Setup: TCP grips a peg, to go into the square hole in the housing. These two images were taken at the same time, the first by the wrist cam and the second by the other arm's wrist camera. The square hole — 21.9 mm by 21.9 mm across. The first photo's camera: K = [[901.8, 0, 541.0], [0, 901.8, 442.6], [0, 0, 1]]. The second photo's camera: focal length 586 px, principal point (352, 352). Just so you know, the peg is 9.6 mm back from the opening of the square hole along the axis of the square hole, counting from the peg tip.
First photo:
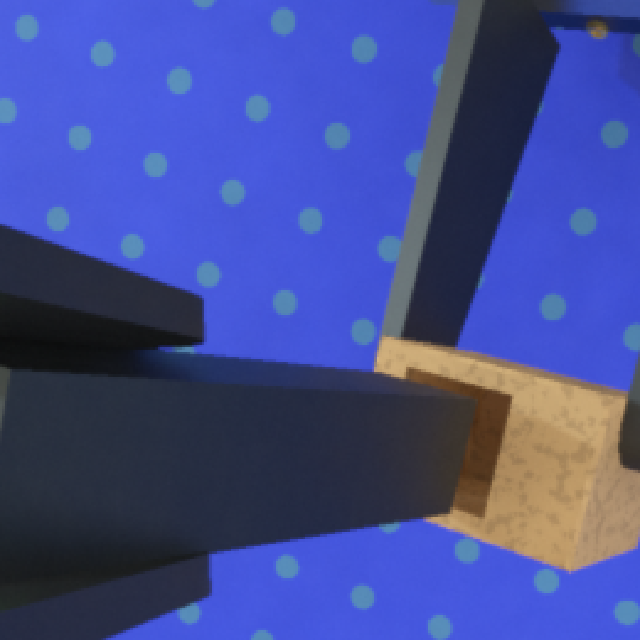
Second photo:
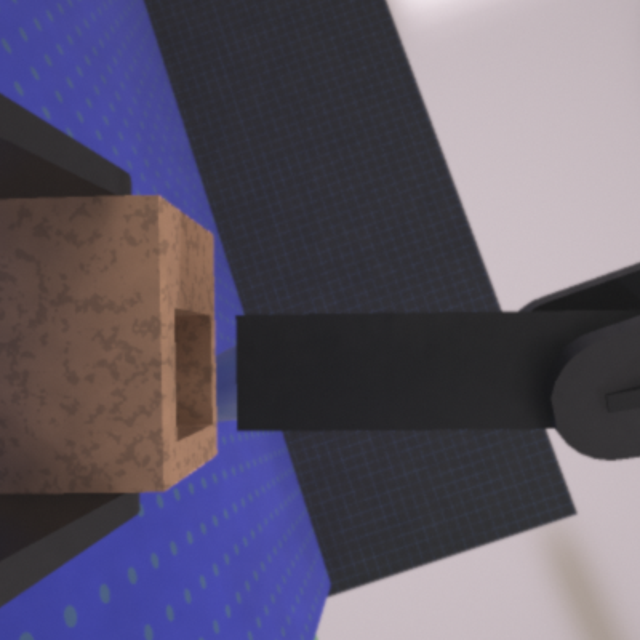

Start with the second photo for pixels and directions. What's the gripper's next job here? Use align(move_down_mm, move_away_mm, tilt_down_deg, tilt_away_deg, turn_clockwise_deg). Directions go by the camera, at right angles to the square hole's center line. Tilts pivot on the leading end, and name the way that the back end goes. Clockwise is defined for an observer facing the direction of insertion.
align(0.1, -0.1, 0, 0, 0)
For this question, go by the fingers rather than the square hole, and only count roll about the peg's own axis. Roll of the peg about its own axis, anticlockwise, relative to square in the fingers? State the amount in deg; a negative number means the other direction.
-16
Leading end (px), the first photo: (415, 441)
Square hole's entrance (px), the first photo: (444, 441)
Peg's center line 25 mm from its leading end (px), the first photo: (317, 443)
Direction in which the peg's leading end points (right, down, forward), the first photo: [0.42, -0.01, 0.91]
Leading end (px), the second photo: (247, 370)
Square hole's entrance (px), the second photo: (195, 372)
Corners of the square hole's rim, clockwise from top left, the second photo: (174, 307), (210, 315), (212, 424), (176, 442)
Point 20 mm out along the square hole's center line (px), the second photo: (305, 370)
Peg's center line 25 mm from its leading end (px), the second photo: (386, 369)
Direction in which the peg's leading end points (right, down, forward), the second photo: [-1.00, 0.01, 0.02]
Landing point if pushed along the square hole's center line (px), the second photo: (195, 371)
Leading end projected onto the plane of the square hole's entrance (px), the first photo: (444, 441)
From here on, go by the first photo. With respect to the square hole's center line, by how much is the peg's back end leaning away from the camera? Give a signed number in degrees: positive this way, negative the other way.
0
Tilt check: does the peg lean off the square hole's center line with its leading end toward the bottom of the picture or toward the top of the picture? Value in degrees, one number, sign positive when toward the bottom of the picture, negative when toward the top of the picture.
0
